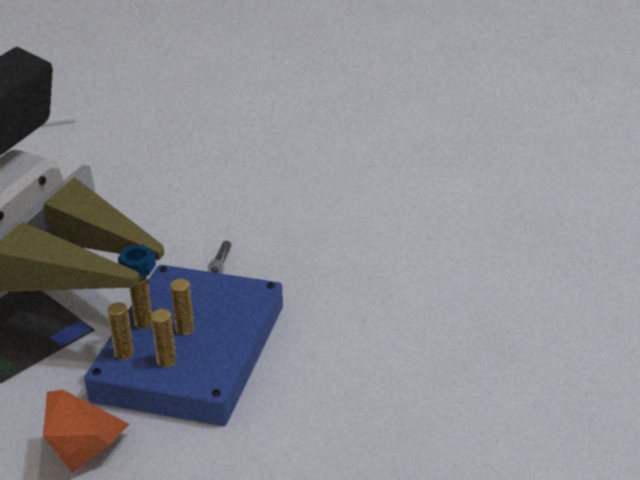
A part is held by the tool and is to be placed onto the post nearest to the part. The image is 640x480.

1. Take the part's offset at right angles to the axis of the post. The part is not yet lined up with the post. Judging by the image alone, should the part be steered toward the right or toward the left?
Toward the left
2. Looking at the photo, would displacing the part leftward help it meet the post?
Yes
